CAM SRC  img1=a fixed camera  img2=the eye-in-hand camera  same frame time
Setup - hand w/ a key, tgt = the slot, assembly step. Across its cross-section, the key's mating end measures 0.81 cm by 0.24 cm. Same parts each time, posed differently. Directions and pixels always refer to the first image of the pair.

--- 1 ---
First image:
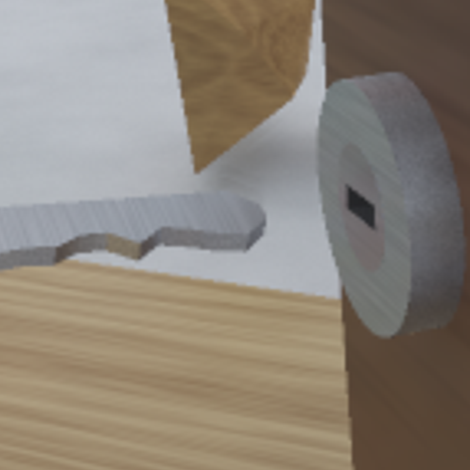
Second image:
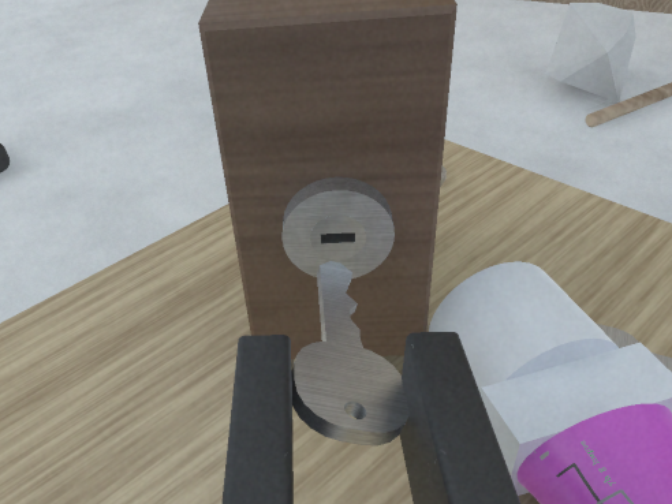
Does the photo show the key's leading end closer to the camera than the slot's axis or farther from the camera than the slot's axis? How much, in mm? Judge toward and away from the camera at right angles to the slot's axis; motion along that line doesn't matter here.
farther, 1 mm

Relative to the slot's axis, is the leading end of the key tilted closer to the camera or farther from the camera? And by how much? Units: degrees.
farther, 4.2 degrees
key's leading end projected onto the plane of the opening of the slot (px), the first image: (356, 204)

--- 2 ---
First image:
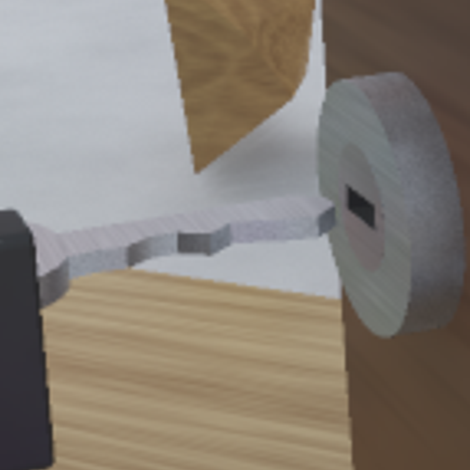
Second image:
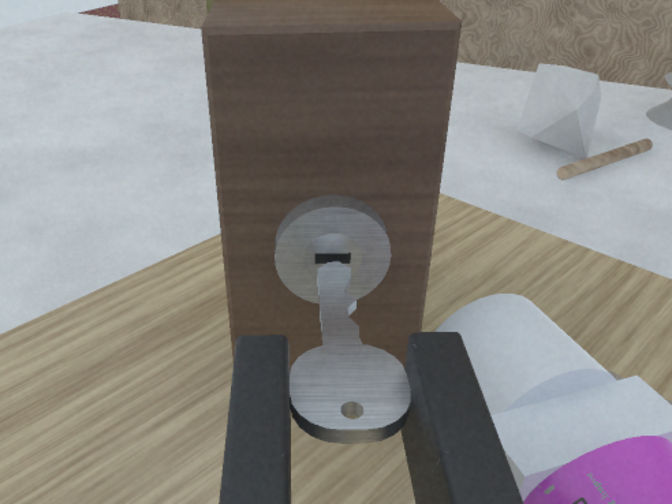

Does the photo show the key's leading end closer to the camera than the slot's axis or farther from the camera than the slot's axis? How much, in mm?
0 mm

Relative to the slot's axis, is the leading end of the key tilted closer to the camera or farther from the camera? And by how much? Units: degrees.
0.0 degrees
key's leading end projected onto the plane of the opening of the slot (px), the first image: (360, 207)

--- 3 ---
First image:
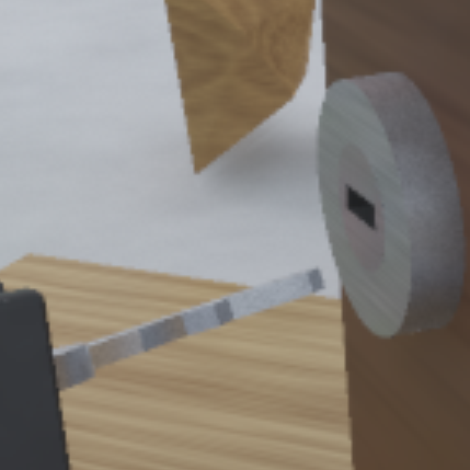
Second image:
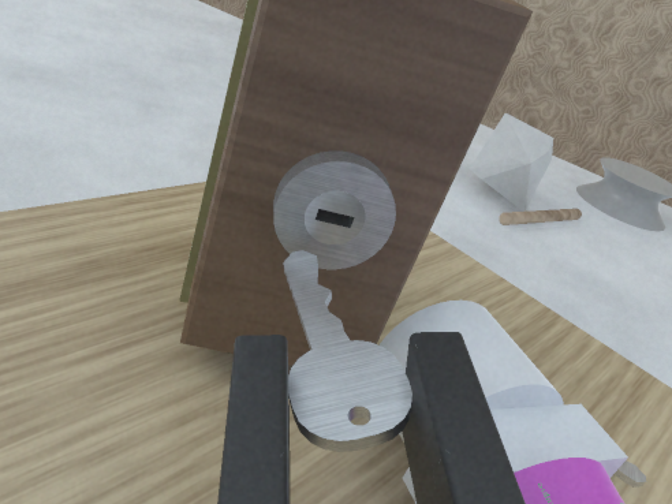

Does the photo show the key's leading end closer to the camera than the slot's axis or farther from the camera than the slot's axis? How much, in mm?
farther, 9 mm

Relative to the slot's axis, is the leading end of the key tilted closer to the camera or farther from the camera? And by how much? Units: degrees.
farther, 10.8 degrees
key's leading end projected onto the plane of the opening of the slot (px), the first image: (346, 273)

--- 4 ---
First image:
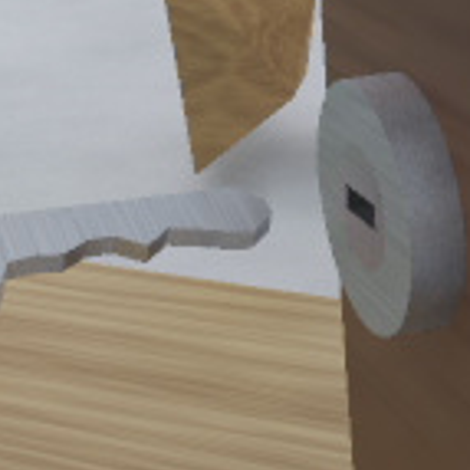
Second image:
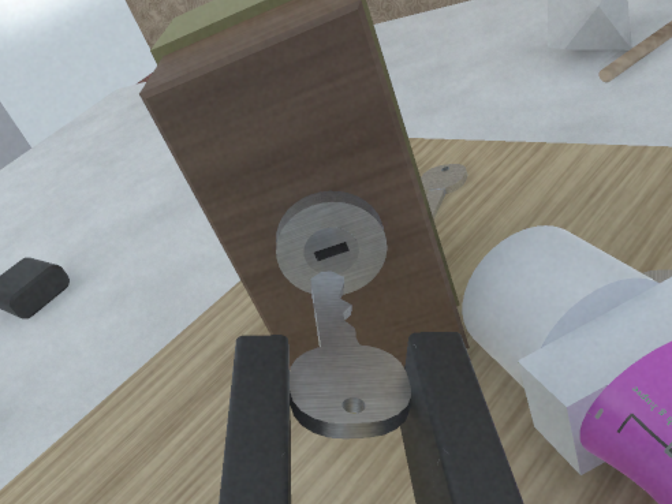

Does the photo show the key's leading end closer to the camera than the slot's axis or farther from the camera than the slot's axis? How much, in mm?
farther, 2 mm

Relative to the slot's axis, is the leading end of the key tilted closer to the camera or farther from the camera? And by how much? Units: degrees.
farther, 4.6 degrees
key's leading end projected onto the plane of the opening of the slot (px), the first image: (354, 200)

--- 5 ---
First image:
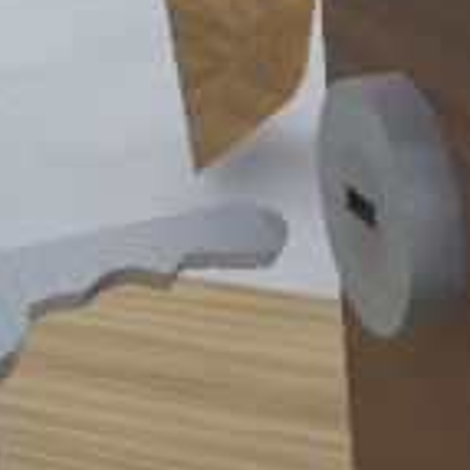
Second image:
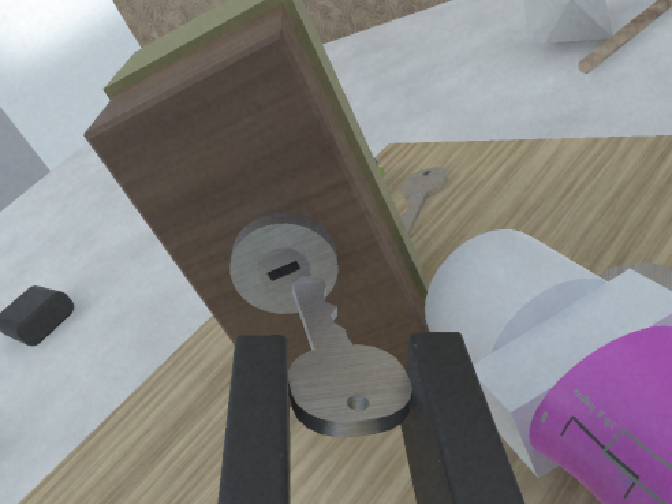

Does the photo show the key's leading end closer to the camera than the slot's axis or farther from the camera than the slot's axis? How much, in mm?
closer, 7 mm

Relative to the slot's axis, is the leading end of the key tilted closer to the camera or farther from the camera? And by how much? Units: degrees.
farther, 10.4 degrees
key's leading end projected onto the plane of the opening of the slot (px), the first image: (384, 210)

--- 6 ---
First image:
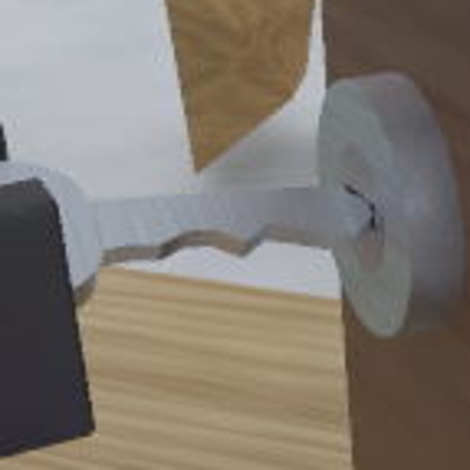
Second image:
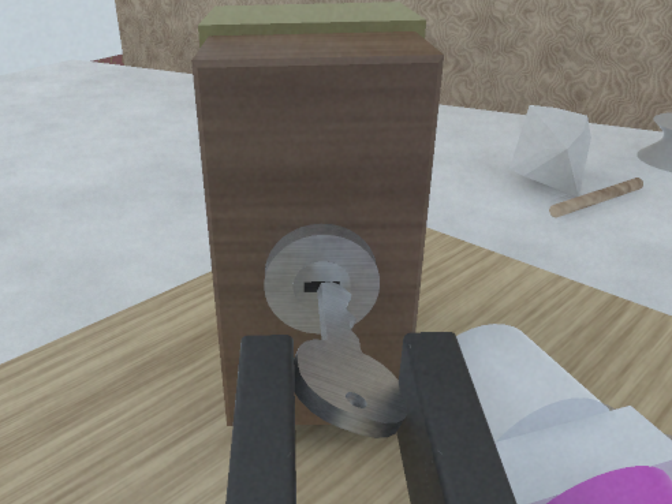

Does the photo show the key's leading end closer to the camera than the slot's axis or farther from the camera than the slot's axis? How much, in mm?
closer, 3 mm

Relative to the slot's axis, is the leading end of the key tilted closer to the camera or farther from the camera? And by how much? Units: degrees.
farther, 1.7 degrees
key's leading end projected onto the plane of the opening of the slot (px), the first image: (370, 215)
